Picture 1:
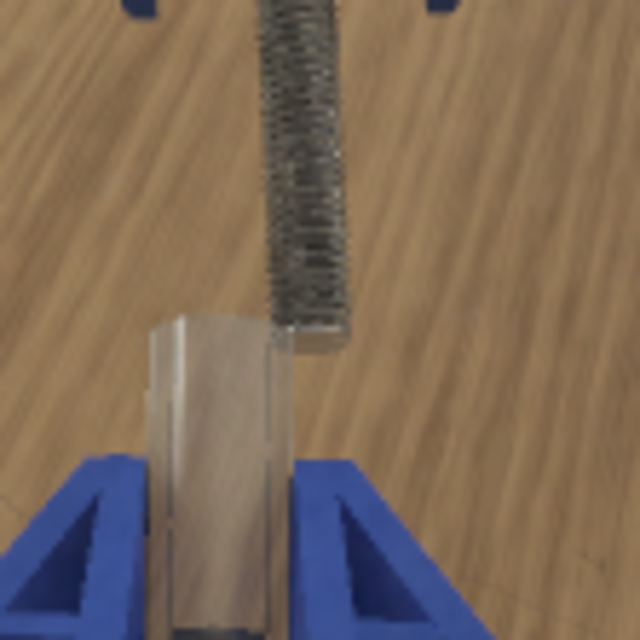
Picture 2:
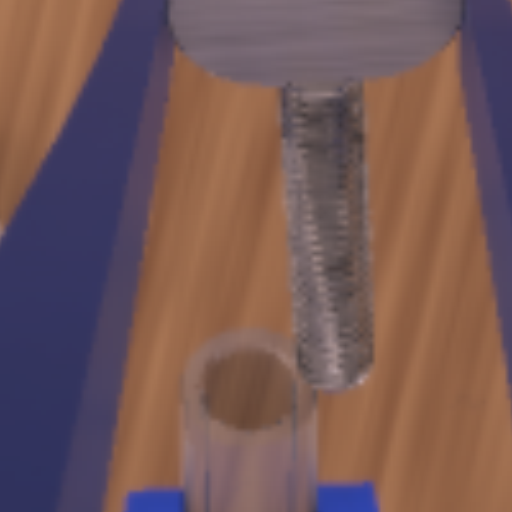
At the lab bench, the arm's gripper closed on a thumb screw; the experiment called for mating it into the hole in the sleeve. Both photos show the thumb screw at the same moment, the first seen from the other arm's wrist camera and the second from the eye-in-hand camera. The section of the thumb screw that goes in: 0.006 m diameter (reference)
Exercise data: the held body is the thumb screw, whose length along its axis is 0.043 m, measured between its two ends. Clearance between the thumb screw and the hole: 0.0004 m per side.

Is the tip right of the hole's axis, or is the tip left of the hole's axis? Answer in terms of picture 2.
Right

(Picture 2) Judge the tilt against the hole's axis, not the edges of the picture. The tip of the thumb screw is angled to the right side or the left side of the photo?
It is angled to the right side.

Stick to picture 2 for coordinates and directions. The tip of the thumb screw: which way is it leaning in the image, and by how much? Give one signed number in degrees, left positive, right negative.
-3.0°

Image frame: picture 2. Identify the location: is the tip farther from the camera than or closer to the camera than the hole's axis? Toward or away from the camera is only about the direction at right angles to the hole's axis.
Farther

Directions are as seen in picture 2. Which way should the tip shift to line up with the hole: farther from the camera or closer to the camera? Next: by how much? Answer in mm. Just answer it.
Closer, 2 mm

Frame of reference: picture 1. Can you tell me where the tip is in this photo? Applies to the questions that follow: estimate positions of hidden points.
(311, 343)

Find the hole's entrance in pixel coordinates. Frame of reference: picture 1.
(221, 338)

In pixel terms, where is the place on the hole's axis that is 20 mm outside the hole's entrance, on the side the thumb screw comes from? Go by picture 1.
(227, 64)

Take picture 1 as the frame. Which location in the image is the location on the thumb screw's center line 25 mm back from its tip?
(297, 7)

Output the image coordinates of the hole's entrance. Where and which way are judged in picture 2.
(250, 386)

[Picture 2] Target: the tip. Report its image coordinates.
(335, 359)

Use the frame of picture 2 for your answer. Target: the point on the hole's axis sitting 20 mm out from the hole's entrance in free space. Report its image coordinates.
(250, 189)

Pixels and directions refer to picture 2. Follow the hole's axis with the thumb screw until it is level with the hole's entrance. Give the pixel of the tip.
(335, 362)

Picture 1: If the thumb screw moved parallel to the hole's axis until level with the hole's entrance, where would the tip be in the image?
(311, 347)

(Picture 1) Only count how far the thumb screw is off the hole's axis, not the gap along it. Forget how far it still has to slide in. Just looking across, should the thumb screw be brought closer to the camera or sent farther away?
closer

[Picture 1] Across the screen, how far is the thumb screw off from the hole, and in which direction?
6 mm to the right

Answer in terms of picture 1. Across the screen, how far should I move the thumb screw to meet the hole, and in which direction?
6 mm to the left
